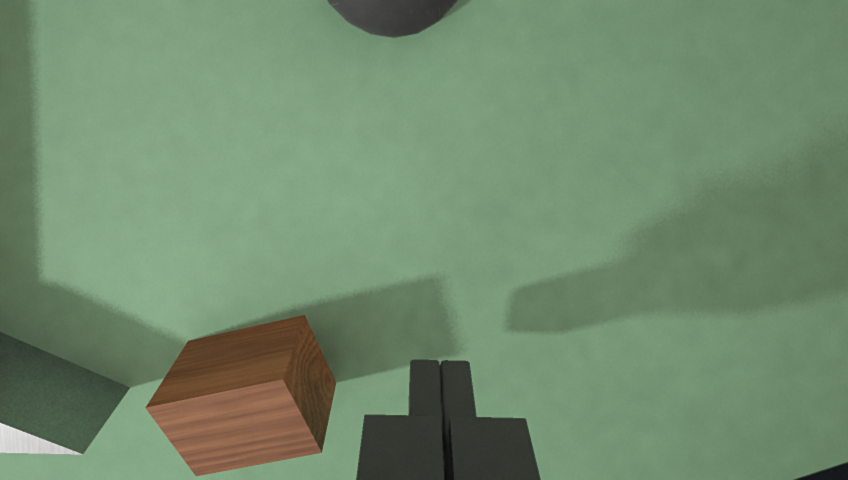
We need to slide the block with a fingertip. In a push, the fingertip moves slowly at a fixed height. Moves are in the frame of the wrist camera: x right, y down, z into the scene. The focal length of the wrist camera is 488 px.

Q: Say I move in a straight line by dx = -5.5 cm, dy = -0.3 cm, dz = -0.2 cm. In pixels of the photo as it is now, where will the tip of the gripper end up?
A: (259, 370)

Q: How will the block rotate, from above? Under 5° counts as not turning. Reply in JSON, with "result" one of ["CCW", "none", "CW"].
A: {"result": "CCW"}
